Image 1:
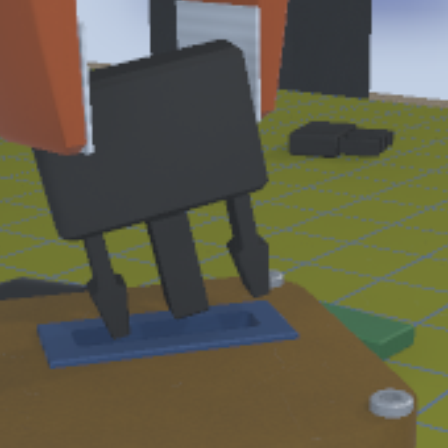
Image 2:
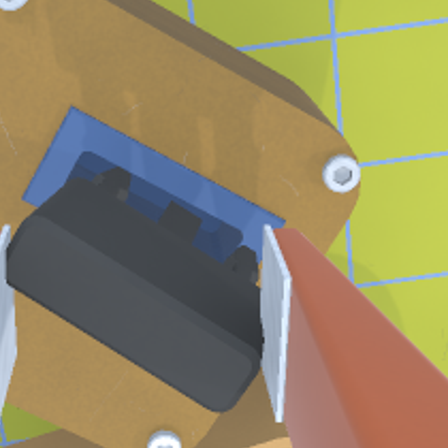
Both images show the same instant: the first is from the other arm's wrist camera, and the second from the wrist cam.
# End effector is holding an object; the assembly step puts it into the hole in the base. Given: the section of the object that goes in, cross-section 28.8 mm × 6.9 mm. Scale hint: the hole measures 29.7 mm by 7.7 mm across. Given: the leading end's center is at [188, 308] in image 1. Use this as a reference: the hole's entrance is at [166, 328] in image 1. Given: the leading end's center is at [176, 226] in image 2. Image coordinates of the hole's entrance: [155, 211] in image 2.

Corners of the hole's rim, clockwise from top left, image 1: [69, 330], [249, 310], [262, 325], [76, 347]
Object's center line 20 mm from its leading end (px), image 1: [159, 191]
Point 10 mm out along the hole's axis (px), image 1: [164, 268]
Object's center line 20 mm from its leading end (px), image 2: [154, 266]
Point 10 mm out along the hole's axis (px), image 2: [156, 233]
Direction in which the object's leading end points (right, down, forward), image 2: [0.16, -0.27, 0.95]
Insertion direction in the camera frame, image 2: [-0.03, -0.34, 0.94]
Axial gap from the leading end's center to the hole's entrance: 3 mm
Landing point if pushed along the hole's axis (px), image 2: [175, 220]
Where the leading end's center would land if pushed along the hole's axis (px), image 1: [188, 325]
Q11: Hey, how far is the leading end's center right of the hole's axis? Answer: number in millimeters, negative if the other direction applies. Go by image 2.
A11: 3
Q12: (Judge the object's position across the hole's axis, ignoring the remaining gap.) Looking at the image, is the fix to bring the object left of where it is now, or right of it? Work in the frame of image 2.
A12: The fix is to bring it left.
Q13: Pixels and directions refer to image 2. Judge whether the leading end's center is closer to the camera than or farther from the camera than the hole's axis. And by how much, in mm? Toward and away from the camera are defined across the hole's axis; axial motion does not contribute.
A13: 2 mm farther
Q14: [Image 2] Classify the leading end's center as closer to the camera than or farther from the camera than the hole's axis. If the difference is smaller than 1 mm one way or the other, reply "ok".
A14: Farther
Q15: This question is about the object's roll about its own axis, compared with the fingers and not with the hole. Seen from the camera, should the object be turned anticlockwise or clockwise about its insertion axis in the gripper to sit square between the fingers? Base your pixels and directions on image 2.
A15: Anticlockwise
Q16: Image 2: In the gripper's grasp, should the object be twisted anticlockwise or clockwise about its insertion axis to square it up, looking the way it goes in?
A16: Anticlockwise
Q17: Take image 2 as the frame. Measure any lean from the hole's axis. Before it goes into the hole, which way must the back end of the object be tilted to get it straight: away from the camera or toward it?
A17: The back end must be tilted 5° away from the camera.
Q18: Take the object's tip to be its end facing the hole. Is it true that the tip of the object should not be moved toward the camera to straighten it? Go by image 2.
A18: No
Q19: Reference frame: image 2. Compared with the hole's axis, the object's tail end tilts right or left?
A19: Left
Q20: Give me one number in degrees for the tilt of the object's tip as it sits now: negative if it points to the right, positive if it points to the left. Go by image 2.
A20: -10°
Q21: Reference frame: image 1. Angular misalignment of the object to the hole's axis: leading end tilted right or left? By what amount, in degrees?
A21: 11 deg right
